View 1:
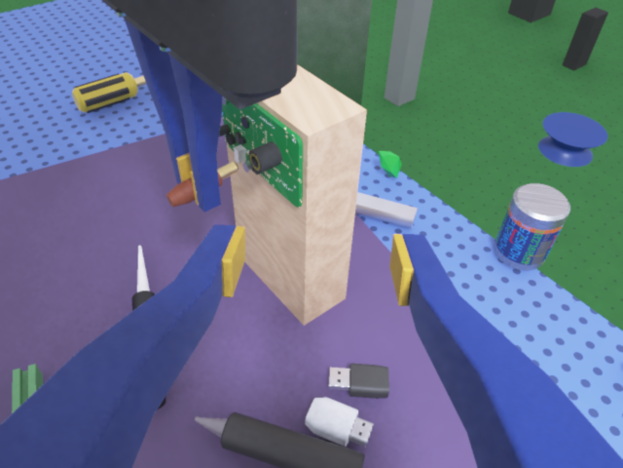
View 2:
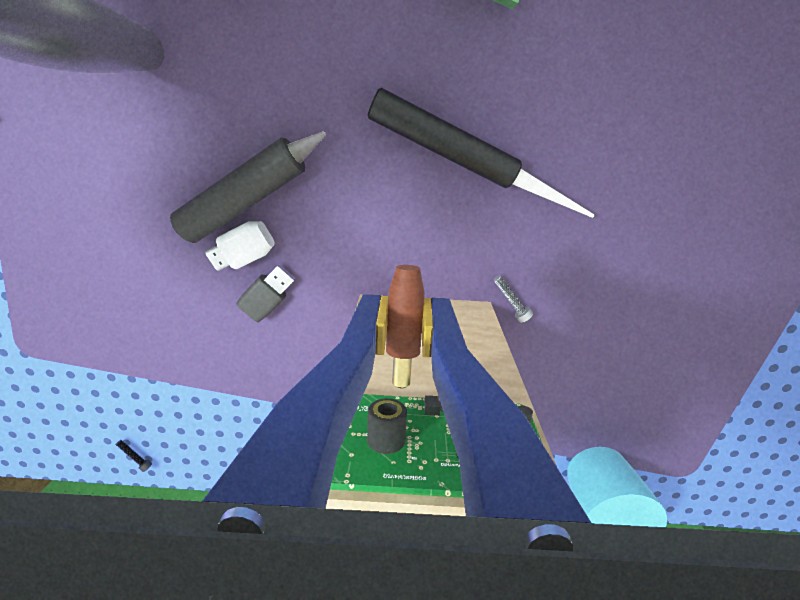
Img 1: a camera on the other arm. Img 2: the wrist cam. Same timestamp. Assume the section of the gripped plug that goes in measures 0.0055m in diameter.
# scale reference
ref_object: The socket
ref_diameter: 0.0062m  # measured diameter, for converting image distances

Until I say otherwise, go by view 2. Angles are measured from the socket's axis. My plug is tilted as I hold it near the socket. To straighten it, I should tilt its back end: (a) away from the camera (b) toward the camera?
b
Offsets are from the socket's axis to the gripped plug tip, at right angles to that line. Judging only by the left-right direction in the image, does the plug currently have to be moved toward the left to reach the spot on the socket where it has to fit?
Yes
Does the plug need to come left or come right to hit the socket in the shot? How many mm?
Left, 4 mm
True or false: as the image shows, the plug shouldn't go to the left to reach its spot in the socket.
False
